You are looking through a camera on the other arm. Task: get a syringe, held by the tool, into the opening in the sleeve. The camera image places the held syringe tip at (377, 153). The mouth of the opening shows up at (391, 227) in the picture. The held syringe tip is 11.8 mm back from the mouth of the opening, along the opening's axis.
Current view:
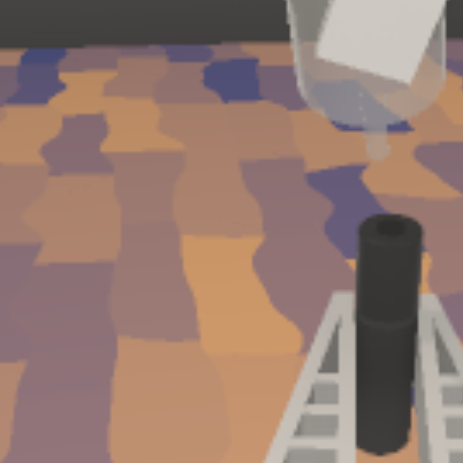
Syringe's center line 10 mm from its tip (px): (373, 102)
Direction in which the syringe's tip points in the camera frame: [0.10, 0.70, 0.71]
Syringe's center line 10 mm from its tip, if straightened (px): (380, 86)
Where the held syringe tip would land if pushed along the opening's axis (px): (374, 228)

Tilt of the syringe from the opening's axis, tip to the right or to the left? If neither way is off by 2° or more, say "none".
Right

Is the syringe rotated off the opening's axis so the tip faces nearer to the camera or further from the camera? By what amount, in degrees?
Further, 21°
